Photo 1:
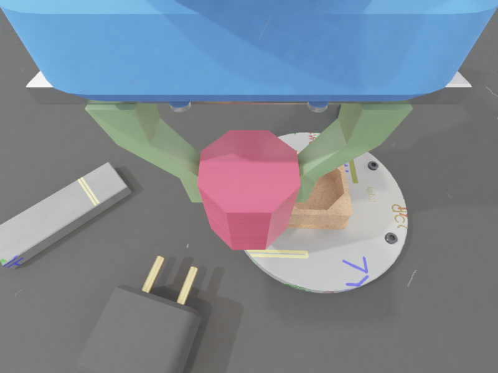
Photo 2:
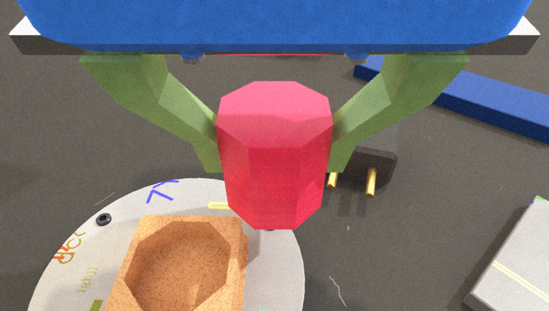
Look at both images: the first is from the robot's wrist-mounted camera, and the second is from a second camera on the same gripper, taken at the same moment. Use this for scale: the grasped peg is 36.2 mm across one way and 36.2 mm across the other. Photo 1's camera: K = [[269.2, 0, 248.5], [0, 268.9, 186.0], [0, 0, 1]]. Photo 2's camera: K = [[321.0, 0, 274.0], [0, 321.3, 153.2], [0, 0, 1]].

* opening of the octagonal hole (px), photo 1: (310, 180)
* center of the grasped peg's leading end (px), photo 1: (249, 214)
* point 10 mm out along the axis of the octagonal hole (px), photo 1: (313, 171)
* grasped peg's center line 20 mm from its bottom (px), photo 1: (249, 194)
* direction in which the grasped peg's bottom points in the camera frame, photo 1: [0.00, 0.51, 0.86]
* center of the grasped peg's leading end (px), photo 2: (274, 191)
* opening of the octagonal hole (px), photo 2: (179, 262)
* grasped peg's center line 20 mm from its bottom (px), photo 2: (274, 156)
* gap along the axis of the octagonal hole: 10.1 mm
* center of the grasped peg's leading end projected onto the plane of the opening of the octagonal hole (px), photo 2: (274, 207)
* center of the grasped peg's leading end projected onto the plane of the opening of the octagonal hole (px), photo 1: (249, 222)

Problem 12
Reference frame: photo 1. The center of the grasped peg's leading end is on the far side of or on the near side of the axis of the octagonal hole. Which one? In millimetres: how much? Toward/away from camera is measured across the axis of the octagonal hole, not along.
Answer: 33.5 mm to the near side

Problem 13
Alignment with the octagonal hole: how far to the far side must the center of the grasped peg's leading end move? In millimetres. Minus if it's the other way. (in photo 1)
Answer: 33.5
